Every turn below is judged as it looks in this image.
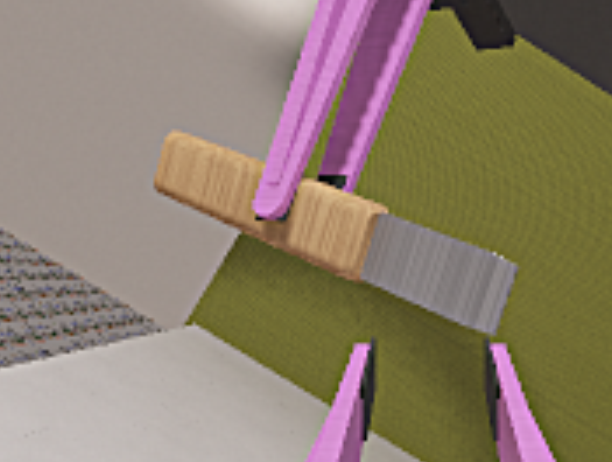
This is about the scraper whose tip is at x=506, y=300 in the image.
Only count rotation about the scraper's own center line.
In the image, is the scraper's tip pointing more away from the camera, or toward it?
Toward

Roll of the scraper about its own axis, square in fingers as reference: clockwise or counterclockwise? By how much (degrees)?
20° counterclockwise
